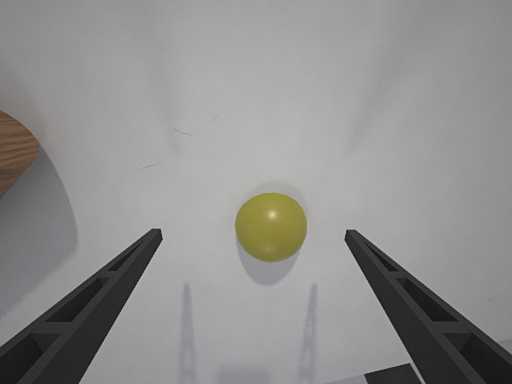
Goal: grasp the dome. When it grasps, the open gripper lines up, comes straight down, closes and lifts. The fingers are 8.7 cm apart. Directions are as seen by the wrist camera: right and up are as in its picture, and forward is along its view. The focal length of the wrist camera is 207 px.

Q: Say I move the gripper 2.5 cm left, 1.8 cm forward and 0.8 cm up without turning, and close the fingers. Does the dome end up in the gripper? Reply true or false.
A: false

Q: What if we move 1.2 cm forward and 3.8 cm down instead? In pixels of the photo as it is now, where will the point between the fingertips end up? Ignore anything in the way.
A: (254, 301)

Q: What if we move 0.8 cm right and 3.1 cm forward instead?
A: (267, 224)

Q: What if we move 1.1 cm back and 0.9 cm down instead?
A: (253, 260)
